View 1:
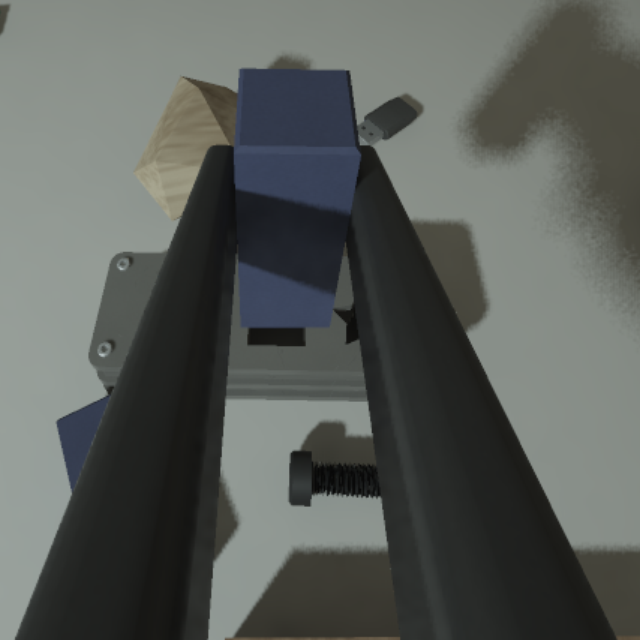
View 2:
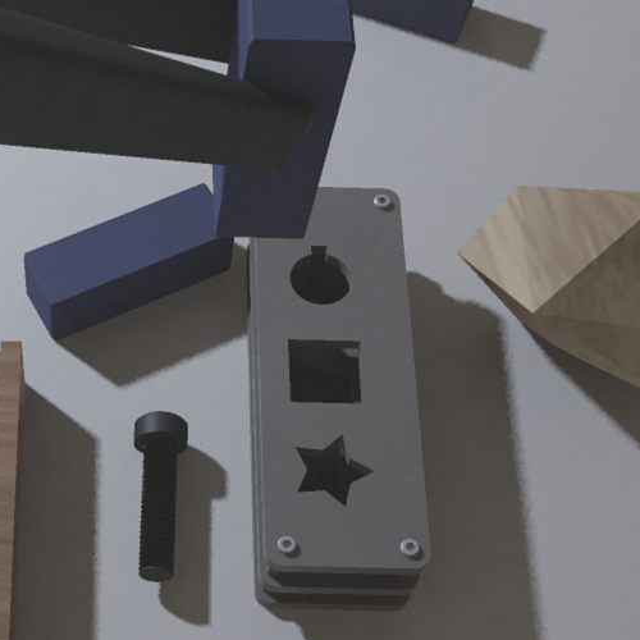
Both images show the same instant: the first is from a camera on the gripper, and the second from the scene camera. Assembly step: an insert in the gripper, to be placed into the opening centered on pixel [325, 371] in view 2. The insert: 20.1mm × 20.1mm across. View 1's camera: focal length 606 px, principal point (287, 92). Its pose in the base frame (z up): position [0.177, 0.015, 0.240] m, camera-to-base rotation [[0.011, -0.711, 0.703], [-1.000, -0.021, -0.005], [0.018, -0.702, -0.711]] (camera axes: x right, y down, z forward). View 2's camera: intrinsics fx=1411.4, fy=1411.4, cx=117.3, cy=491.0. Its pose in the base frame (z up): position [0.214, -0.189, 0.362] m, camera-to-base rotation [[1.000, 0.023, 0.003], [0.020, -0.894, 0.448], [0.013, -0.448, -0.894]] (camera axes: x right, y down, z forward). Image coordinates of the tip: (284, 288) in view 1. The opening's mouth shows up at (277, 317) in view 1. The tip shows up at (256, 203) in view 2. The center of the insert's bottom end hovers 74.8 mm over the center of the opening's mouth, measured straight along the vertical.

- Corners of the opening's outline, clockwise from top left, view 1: (250, 290), (305, 291), (305, 346), (247, 345)
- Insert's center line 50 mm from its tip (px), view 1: (293, 150)
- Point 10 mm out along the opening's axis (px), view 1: (277, 304)
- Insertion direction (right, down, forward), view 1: [-0.02, 0.70, 0.71]
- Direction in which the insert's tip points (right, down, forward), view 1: [-0.04, 0.72, 0.69]
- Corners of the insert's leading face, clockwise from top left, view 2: (215, 170), (294, 172), (299, 237), (218, 236)
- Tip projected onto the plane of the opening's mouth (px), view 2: (229, 375)
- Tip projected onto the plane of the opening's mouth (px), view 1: (281, 396)
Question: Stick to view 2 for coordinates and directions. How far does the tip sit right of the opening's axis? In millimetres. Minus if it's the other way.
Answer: -26
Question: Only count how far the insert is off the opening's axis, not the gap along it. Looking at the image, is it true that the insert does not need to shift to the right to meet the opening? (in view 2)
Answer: No
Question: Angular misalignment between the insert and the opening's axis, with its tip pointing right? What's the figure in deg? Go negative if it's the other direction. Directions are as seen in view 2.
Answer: -2
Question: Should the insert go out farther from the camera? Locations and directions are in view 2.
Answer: Yes
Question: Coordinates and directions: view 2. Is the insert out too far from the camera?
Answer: No
